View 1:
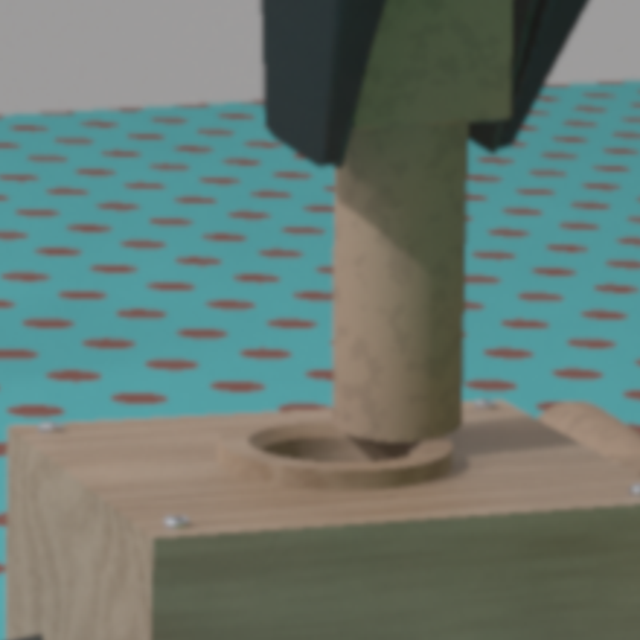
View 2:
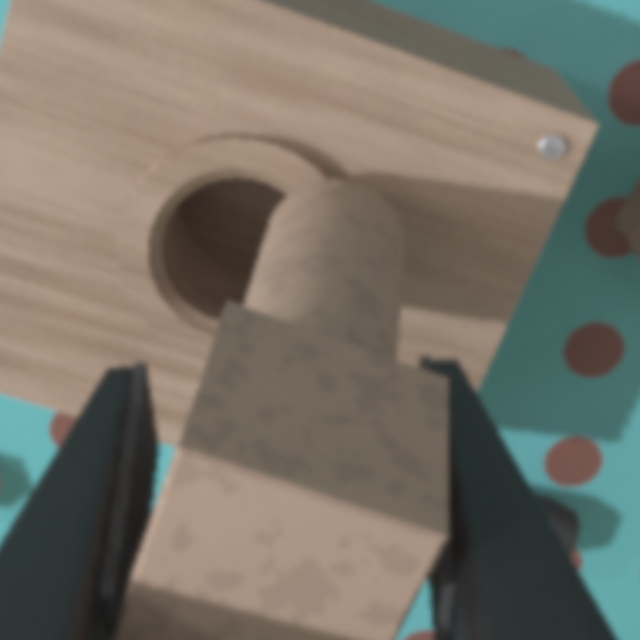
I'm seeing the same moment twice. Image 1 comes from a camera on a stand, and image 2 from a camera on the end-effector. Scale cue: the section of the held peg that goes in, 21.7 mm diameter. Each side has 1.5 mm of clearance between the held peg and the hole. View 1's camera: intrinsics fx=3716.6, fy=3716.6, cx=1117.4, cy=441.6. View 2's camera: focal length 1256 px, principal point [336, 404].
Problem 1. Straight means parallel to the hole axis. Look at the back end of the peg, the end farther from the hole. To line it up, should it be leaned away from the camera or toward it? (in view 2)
Toward it
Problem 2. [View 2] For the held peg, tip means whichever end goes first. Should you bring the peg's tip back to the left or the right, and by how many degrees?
The left, 5°
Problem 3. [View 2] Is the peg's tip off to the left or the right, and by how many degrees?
The right, 5°
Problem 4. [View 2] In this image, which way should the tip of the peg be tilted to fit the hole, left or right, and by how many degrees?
Left, 5 degrees
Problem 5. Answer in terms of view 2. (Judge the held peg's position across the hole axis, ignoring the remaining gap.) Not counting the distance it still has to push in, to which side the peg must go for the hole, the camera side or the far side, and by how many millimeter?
To the far side, 3.7 mm.
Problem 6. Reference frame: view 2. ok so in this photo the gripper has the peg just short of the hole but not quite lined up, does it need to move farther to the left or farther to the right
farther to the left
